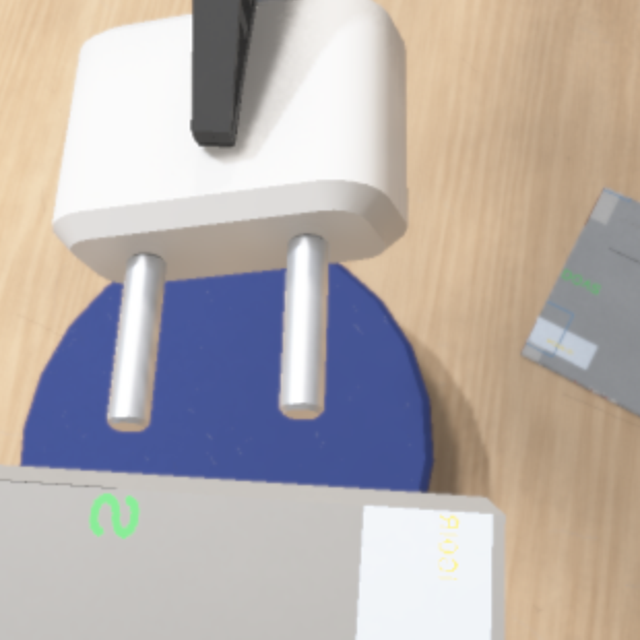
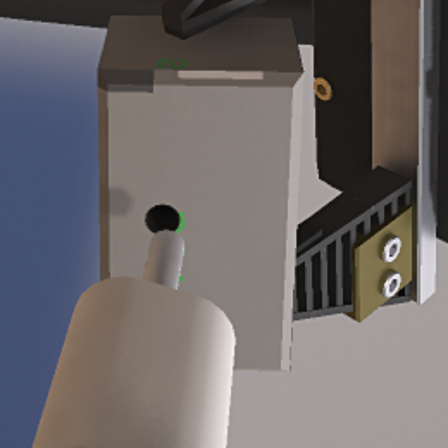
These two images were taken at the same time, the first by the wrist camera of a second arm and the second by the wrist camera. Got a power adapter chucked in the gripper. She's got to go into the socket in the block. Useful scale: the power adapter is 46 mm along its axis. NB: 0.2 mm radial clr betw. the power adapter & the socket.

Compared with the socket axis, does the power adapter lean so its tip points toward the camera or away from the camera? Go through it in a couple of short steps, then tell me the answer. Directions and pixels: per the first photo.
Tip at (212, 421)
30 mm back along its center line: (233, 154)
If it were straight, that would be at (244, 145)
The difference has a component of 9.2 px away from the camera
At about 3.41 px/mm, that's 9.2 / 3.41 = 2.7 mm
Its back end leans asin(2.7 / 30) = 5° that way, so its tip points toward the camera
So: Toward

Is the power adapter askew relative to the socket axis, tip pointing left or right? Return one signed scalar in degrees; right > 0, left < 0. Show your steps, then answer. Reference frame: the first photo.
Tip at (212, 421)
30 mm back along its center line: (233, 154)
If it were straight, that would be at (244, 145)
The difference has a component of 9.6 px left
At about 8.9 px/mm, that's 9.6 / 8.9 = 1.1 mm
Its back end leans asin(1.1 / 30) = 2° that way, so its tip points right
So: 2

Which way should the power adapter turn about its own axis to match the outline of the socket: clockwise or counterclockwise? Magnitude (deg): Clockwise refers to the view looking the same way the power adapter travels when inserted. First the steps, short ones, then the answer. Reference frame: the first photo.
Across its tip, its midline runs from (109, 428) to (321, 413)
Matched to the socket, that would run from (99, 420) to (327, 421)
So it's rolled about 15° clockwise
So: 15 deg counterclockwise

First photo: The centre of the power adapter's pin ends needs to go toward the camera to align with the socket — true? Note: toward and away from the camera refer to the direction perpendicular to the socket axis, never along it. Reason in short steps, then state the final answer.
The first photo: tip at (212, 421), socket at (173, 504)
The second photo: tip at (149, 300), socket at (162, 280)
Let g be the gap along the axis, d the offset away from the first photo's camera, and s the offset to the right in the first photo
s ≈ 2.8 mm
In the first photo it looks 8.1 mm out along the axis: 0.99 g - 0.13 d = 8.1
In the second photo it looks -1.5 mm across the axis (right is positive): -0.97 d - 0.25 s = -1.5
Solving: g = 8.3 mm, d = 0.8 mm
So: Yes

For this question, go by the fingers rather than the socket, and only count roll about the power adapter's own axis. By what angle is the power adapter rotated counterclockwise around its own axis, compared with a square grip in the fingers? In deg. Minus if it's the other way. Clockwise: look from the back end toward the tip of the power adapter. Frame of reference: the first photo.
-15
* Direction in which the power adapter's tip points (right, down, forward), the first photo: [-0.03, 0.83, -0.55]
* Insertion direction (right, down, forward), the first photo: [-0.07, 0.87, -0.48]
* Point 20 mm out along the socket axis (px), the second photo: (155, 380)
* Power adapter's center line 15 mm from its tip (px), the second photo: (131, 385)
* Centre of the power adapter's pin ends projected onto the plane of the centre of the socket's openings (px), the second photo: (152, 264)
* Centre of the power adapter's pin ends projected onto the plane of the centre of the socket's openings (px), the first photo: (202, 507)

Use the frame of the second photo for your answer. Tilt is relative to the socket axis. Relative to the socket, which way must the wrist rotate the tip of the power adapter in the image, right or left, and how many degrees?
Left, 4 degrees

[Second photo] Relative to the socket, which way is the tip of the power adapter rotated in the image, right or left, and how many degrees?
Right, 4 degrees
